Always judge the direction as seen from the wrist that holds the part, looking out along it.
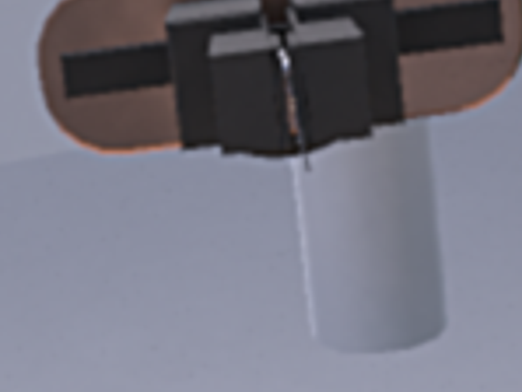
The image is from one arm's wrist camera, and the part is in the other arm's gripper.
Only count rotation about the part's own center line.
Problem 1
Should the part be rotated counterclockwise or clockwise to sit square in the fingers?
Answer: counterclockwise

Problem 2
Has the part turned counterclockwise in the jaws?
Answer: no
